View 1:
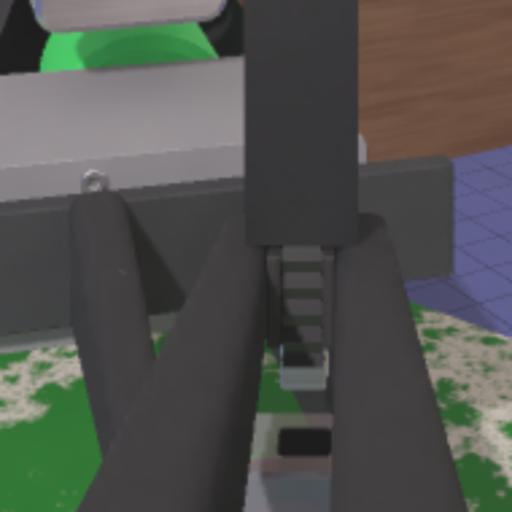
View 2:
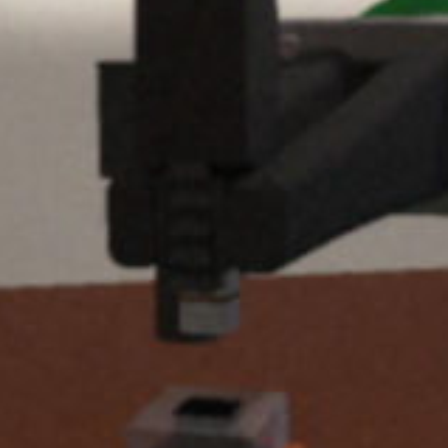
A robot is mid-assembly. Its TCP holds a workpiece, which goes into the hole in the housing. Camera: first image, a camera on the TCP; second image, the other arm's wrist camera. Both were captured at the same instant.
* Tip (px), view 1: [304, 377]
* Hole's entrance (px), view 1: [304, 441]
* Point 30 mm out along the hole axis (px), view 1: [303, 176]
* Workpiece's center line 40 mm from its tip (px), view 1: [303, 28]
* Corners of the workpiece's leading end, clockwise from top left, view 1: [283, 365], [327, 365], [326, 390], [280, 389]
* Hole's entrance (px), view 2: [208, 407]
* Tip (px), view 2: [210, 328]
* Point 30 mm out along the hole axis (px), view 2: [201, 125]
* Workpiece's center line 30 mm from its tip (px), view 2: [208, 49]
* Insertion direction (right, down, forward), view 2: [0.02, 1.00, 0.01]
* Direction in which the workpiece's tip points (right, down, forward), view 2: [0.01, 1.00, -0.06]
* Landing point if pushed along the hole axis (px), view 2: [212, 402]
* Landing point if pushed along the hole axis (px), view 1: [304, 448]
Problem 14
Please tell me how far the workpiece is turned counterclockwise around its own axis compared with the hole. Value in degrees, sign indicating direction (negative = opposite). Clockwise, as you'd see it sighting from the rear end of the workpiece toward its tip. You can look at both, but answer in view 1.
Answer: 0
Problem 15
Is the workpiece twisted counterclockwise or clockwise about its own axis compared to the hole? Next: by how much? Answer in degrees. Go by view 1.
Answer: 0°
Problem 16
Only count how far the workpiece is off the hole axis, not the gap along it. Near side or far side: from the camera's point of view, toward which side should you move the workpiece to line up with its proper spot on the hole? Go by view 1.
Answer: Far side
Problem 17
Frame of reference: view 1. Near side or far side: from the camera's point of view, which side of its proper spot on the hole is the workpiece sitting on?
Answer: Near side
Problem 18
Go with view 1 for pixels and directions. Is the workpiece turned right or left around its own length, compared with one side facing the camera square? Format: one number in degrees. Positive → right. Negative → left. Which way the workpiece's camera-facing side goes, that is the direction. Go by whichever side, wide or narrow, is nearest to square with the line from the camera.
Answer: -2
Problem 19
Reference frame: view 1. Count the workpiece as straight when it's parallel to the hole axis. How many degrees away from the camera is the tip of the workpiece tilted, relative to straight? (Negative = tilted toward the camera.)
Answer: 4°
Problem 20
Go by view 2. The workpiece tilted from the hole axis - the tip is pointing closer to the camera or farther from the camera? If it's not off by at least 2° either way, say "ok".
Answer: Closer
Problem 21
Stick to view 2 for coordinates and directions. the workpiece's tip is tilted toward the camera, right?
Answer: yes
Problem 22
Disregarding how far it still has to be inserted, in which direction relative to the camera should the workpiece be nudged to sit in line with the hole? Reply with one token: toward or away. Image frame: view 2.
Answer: toward
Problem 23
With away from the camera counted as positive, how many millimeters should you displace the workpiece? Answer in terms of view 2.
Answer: -1.5 mm
